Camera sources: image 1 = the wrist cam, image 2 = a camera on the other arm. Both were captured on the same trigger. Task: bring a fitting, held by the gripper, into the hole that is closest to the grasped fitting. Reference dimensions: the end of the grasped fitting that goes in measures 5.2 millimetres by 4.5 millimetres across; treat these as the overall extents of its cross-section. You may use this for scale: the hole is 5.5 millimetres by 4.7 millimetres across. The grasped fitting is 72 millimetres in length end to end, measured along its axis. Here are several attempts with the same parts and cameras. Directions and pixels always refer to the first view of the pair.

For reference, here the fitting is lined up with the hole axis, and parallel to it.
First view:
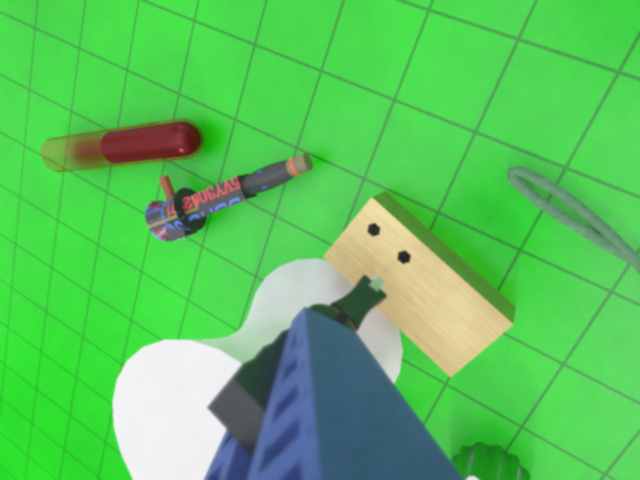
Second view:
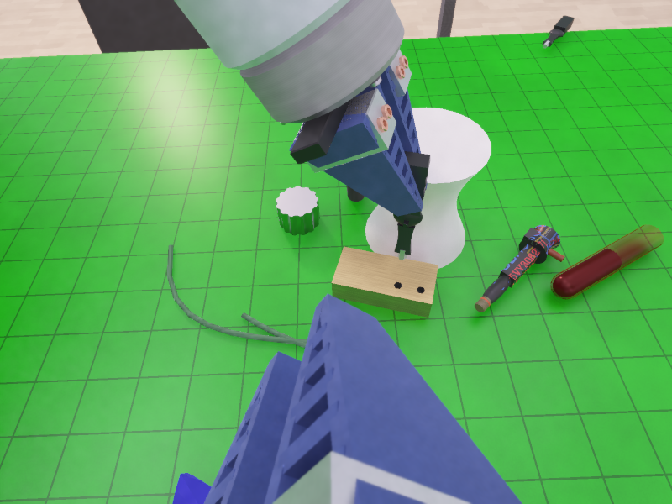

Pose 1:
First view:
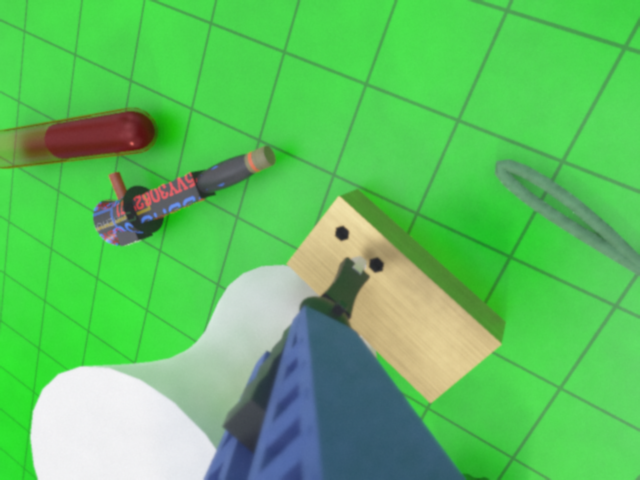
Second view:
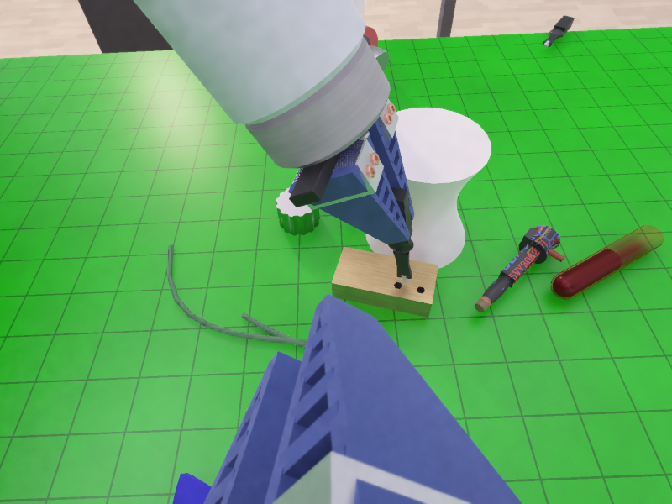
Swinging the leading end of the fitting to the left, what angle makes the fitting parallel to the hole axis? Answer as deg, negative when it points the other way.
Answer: -7
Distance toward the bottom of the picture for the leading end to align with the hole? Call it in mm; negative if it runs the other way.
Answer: 1
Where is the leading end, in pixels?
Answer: (359, 263)
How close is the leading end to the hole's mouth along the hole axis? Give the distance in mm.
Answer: 4 mm

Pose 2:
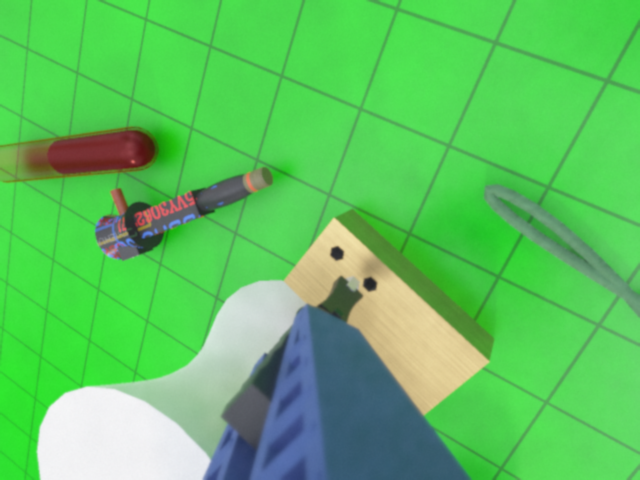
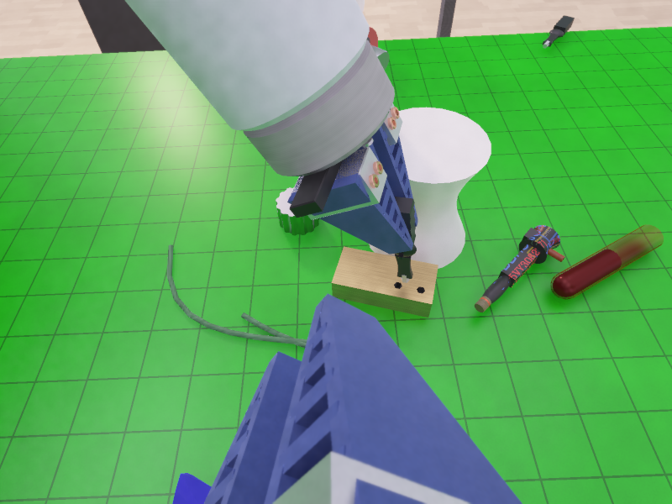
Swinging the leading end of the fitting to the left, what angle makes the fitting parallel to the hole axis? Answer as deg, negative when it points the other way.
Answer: -9
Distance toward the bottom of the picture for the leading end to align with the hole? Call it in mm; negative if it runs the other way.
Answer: 2
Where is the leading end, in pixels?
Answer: (352, 283)
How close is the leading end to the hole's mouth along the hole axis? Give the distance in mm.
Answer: 7 mm

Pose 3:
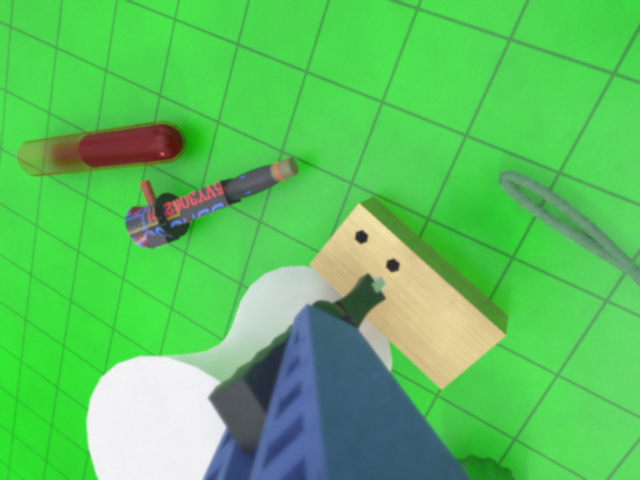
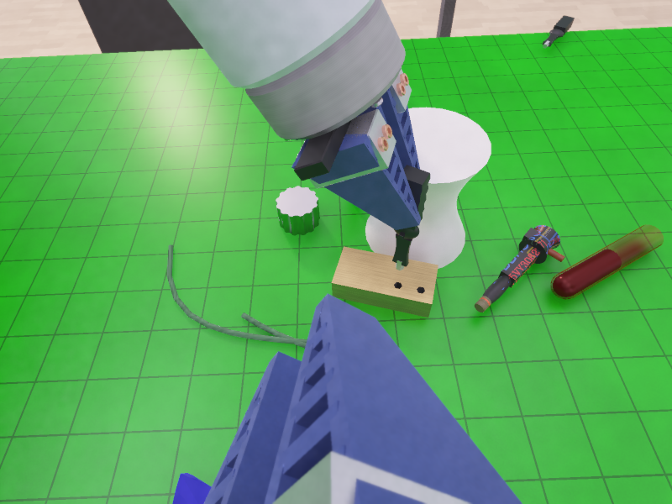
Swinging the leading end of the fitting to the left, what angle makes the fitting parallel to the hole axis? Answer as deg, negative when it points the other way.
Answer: 1
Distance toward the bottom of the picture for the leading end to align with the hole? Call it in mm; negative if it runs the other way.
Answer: 1
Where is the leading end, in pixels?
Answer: (378, 282)
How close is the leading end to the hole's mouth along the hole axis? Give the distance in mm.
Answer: 21 mm
